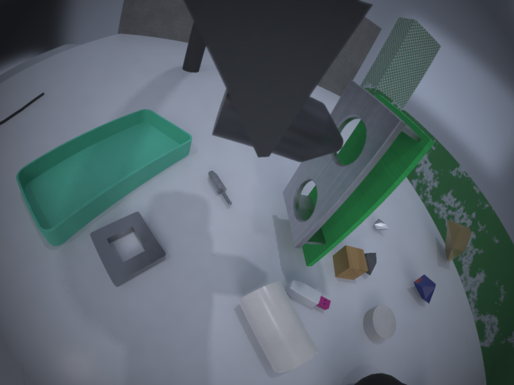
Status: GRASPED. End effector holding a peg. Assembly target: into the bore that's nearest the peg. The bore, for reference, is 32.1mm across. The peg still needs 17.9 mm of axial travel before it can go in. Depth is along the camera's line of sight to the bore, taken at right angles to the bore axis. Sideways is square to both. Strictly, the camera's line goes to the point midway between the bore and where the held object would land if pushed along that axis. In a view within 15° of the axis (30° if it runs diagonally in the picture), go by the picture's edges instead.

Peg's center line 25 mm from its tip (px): (296, 126)

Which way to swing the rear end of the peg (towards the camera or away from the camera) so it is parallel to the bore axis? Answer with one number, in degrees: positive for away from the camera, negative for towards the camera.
-2
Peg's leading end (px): (338, 144)
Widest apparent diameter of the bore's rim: 50 px
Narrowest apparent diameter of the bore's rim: 31 px

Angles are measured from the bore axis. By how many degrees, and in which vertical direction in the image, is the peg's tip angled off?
3° down

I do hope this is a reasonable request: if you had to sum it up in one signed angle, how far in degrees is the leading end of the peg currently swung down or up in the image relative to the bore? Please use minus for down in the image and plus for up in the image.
-3°
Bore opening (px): (346, 139)
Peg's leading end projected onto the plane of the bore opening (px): (361, 153)
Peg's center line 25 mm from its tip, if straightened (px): (296, 129)
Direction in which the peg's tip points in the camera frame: [0.92, 0.23, 0.30]

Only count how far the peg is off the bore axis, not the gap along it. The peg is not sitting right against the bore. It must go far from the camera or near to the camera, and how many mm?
Far from the camera, by 17 mm.

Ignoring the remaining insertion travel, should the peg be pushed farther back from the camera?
Yes.
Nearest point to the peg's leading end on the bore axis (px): (324, 130)

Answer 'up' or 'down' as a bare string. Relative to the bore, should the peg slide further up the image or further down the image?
up

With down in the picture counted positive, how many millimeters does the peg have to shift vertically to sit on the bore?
-4 mm
